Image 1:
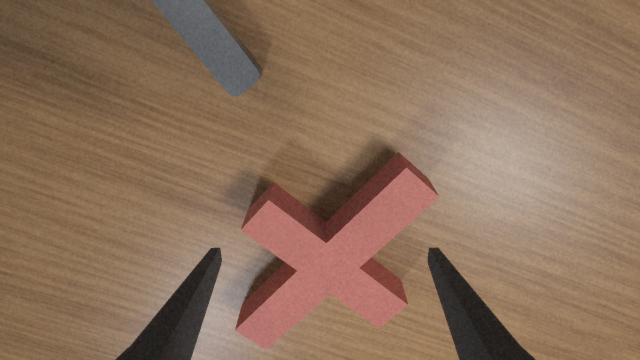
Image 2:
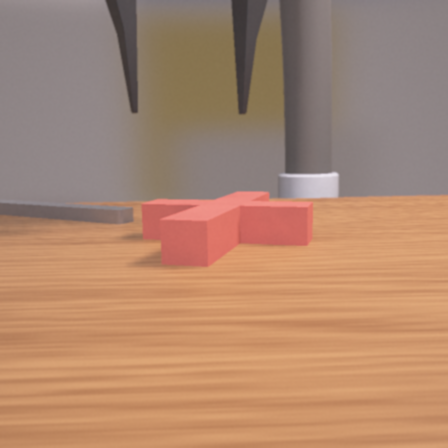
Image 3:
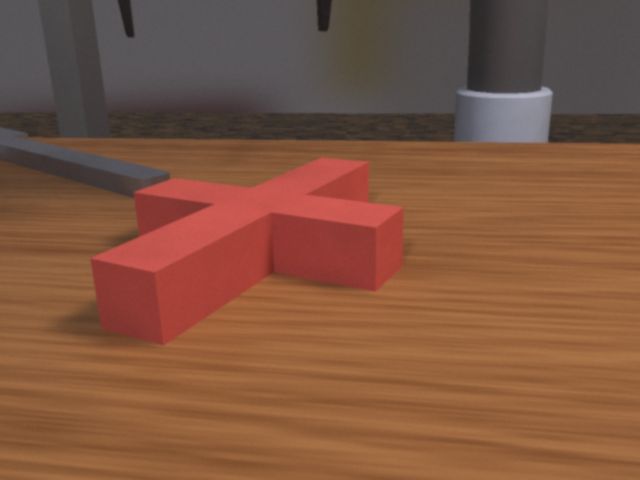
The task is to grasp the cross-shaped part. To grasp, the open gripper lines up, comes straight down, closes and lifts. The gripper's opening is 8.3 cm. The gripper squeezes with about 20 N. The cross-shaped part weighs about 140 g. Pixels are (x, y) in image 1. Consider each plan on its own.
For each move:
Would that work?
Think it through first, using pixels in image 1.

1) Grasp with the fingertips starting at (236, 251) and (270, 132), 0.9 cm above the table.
Way in: clear.
The fingers overlap it by 1.5 cm from their tips.
They meet a corner or a slope.
That's too steep for friction to hold.
Answer: No

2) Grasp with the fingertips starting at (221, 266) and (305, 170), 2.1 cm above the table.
Way in: clear.
The fingers overlap it by 0.3 cm from their tips.
Width at the pads: 2.5 cm
Once gripped, the pads press on it head-on.
Weight: about 140 g
Center of mass: (328, 257), 5.0 cm horizontally from the middle of where it's gripped
The pads can hold that.
Answer: Yes

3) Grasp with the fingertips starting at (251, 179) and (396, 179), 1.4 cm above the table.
Way in: a finger hits the cross-shaped part at (400, 192).
Answer: No
